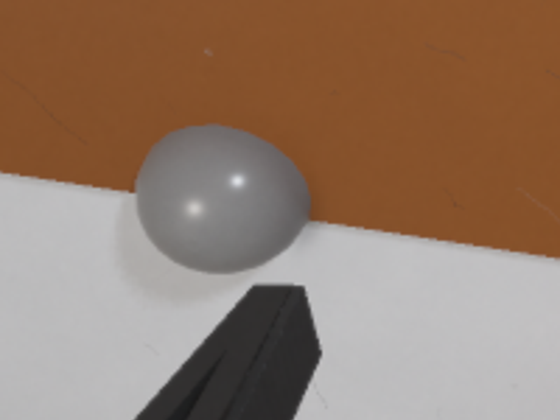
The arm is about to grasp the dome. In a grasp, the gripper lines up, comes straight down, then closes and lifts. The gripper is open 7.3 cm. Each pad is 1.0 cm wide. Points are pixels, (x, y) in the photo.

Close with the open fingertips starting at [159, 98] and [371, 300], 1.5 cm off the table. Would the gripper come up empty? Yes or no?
Yes
